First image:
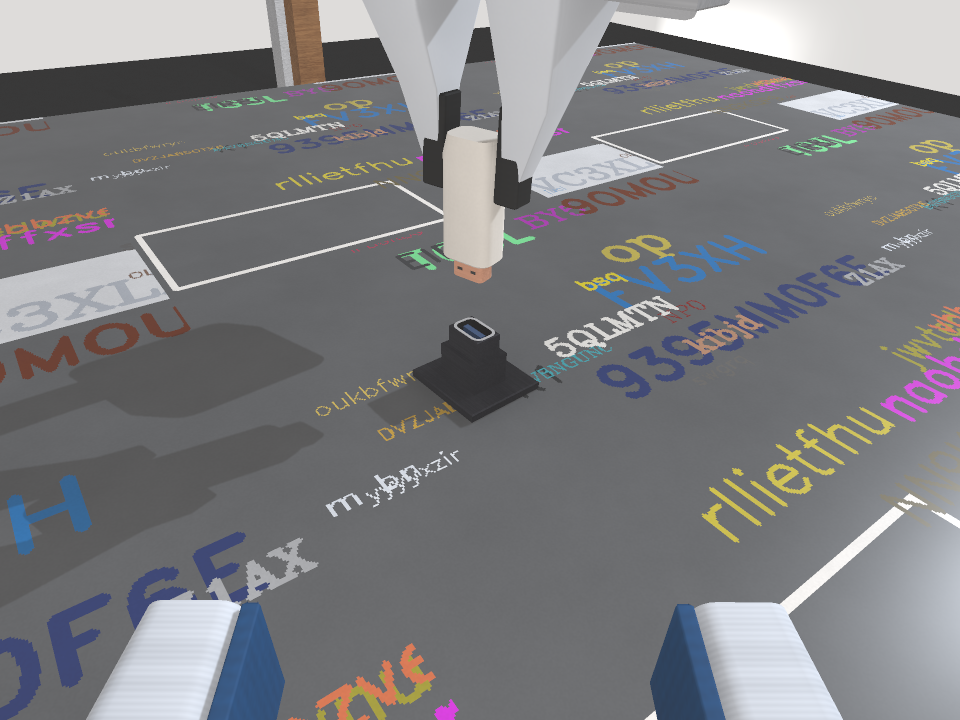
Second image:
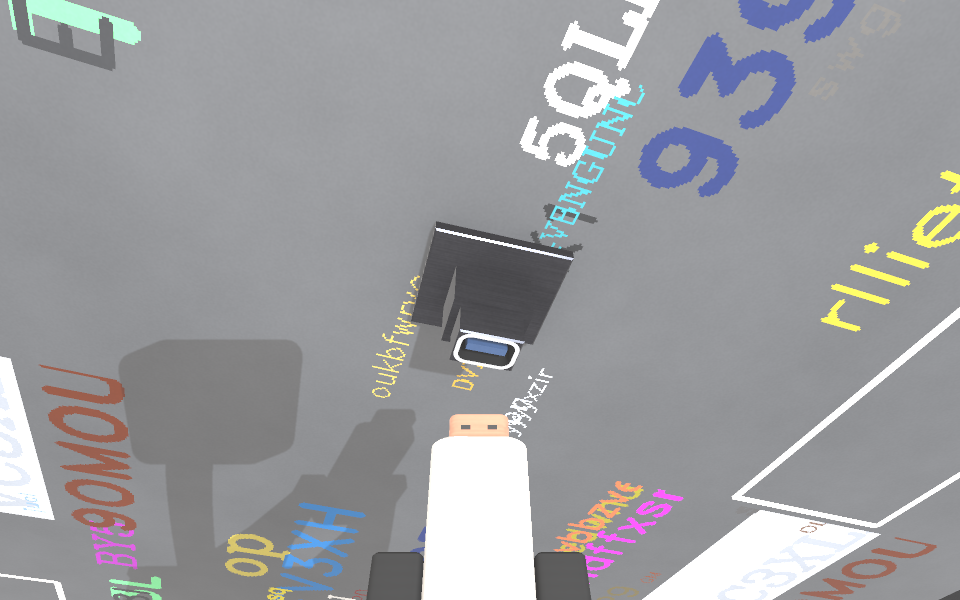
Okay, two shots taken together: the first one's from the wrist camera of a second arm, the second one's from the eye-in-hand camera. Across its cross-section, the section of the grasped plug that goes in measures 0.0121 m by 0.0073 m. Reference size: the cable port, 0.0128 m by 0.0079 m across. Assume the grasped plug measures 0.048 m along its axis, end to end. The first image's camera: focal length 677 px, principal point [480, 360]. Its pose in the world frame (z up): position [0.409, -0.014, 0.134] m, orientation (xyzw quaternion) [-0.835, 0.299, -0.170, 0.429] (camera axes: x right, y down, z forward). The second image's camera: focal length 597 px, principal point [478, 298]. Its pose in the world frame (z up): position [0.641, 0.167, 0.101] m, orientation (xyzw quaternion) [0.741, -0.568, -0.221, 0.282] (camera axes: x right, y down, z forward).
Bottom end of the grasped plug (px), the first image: [472, 275]
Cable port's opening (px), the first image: [474, 328]
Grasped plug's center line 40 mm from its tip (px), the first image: [474, 159]
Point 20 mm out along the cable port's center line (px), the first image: [475, 278]
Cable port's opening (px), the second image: [486, 352]
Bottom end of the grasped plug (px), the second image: [479, 423]
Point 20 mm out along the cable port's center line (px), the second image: [486, 422]
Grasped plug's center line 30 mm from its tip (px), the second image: [478, 569]
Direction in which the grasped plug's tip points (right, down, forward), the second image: [0.00, -0.68, 0.73]
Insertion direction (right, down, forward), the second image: [0.01, -0.67, 0.74]
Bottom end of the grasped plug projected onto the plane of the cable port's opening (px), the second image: [479, 350]
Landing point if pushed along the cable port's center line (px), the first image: [471, 327]

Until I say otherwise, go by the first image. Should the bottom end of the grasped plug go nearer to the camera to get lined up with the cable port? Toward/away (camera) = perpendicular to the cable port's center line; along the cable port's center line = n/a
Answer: Yes

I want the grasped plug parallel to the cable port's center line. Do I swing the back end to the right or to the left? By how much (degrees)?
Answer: 0°

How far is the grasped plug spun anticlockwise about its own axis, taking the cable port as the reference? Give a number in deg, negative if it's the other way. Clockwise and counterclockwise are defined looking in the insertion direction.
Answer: +15

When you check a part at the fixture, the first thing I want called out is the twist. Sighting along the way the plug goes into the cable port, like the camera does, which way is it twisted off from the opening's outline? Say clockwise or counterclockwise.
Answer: counterclockwise

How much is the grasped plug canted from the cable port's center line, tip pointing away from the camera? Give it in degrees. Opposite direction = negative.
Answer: +1

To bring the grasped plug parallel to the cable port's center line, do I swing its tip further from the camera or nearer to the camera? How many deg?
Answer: Nearer, 1°

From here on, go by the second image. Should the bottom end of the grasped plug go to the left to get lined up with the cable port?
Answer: No

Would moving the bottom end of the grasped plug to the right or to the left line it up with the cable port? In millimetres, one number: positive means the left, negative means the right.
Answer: -1.6
